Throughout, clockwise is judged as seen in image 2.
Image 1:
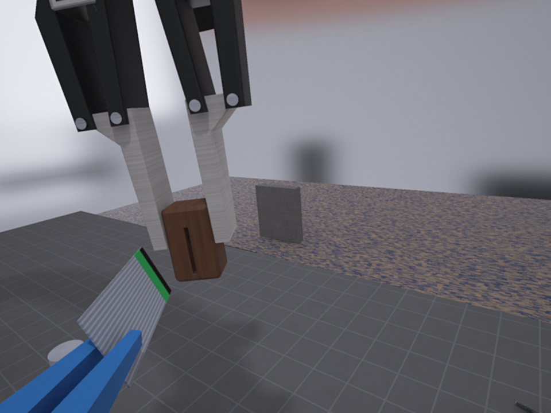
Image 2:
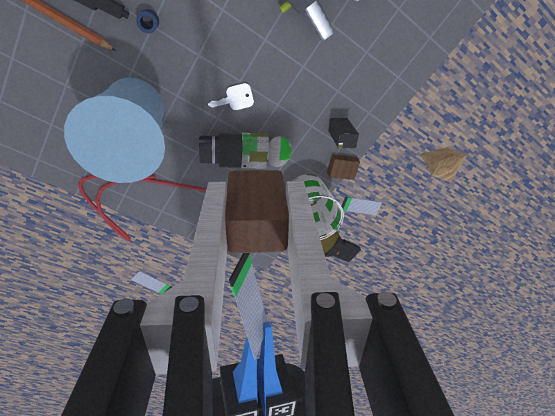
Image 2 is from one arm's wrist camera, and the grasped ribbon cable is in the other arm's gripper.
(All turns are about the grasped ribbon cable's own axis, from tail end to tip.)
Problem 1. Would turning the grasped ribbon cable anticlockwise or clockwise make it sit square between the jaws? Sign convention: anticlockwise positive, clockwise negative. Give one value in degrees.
32

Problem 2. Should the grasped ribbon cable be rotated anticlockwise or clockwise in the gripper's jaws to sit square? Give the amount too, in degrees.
32° anticlockwise
